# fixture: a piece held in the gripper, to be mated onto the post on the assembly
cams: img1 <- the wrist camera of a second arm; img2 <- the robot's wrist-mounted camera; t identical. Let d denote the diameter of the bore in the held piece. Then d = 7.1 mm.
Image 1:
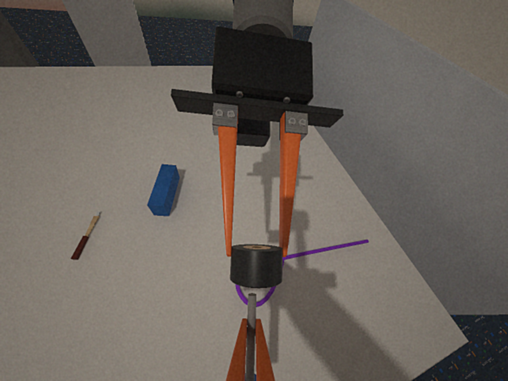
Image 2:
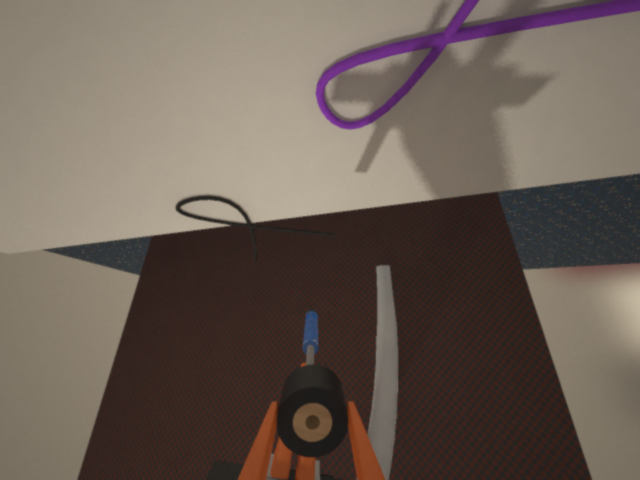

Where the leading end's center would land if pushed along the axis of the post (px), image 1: x=255, y=293
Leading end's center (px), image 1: x=256, y=279
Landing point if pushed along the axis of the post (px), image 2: x=313, y=384
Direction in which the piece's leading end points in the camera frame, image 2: [-0.02, -0.03, 1.00]
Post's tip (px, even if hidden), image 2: x=309, y=386
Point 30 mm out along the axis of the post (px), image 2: x=307, y=426

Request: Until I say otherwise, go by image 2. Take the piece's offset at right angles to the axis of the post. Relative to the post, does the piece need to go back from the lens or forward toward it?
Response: Back from the lens, 1.3 mm.

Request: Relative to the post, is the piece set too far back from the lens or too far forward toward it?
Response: Too far forward toward the lens, 1.3 mm.
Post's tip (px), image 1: x=252, y=294
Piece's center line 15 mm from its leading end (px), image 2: x=312, y=413
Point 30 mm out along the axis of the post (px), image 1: x=253, y=246
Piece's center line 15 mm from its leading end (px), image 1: x=256, y=255
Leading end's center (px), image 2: x=312, y=393
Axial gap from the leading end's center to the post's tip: 8.7 mm
